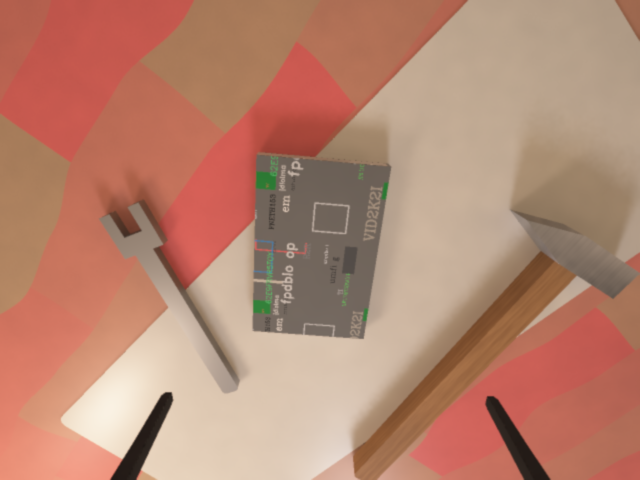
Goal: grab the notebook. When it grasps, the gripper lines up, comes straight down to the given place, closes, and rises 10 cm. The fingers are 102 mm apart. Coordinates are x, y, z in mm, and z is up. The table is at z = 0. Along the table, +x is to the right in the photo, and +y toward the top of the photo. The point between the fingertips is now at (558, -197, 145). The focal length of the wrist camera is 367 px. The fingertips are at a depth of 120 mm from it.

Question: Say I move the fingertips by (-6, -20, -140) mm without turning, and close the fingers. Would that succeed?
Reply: Yes.

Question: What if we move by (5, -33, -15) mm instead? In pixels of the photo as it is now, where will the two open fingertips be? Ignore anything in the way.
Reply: (210, 430) and (467, 433)

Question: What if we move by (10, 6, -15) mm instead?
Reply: (212, 350) and (498, 354)
